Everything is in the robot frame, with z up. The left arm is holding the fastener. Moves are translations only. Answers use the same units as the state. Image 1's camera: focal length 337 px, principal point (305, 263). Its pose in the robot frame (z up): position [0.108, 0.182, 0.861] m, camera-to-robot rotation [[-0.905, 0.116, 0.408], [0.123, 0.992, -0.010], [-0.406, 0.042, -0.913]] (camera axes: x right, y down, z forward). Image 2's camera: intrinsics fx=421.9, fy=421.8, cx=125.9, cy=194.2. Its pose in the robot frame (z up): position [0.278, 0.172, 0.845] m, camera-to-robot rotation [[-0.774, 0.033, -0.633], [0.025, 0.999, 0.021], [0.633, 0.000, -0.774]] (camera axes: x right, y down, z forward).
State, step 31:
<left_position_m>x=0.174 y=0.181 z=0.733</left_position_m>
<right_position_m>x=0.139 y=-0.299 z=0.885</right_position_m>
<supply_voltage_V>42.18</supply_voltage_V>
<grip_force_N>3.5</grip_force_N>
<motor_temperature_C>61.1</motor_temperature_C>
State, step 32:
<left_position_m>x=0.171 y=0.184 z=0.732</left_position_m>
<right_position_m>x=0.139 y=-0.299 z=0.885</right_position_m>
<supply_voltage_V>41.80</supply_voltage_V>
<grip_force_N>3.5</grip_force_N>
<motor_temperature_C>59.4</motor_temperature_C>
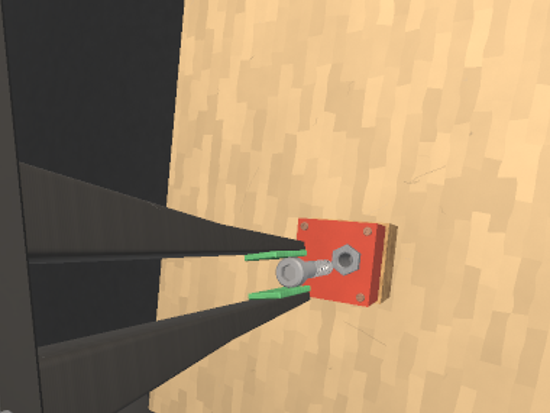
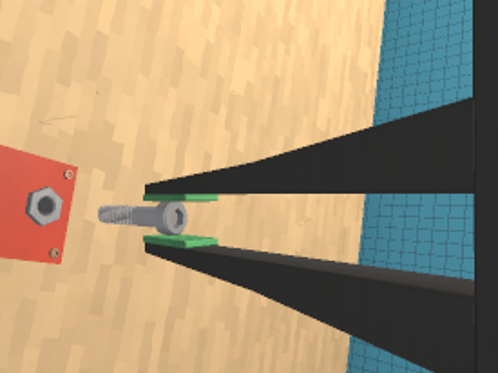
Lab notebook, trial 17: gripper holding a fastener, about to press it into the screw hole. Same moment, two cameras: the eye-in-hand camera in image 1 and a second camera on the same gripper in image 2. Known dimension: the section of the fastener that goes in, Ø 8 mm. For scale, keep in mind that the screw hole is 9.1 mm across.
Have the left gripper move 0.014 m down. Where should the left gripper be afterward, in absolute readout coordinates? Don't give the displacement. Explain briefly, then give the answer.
Now at x=0.171 y=0.184 z=0.732
Move by x=0.000 y=0.000 z=-0.014
x: 0.171 + 0.000 = 0.171
y: 0.184 + 0.000 = 0.184
z: 0.732 - 0.014 = 0.718
=> x=0.171 y=0.184 z=0.718
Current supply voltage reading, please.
41.80 V
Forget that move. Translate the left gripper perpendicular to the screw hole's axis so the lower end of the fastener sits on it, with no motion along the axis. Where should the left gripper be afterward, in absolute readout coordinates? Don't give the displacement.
x=0.175 y=0.181 z=0.732
